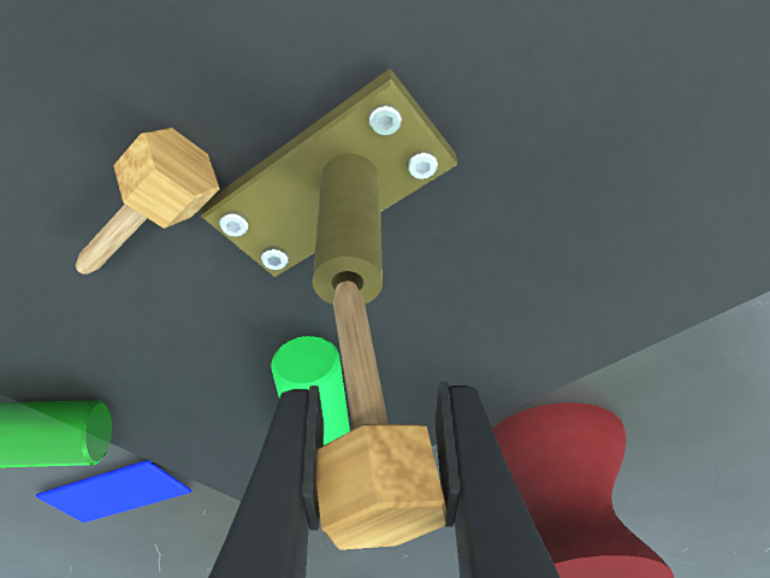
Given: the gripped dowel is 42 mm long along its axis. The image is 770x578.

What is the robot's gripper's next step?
Swing the gripped dowel's tail end 9° left and 7° towards the camera, pivoting on its tip. Move the gripped dowel 0.6 mm away from the camera. Then push it straight in.

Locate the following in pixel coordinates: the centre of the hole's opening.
(347, 282)

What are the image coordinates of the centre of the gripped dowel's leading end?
(346, 287)

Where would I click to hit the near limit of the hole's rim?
(348, 271)

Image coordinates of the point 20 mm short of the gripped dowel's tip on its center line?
(363, 387)

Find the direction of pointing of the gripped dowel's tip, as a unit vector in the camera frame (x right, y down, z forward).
[-0.18, -0.78, 0.60]

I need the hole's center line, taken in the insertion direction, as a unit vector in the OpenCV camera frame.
[-0.03, -0.70, 0.71]

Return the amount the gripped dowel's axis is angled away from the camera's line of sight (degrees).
52

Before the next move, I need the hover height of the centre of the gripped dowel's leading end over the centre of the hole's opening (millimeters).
1.8

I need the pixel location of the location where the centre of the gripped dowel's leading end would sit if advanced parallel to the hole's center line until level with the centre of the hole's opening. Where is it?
(346, 280)
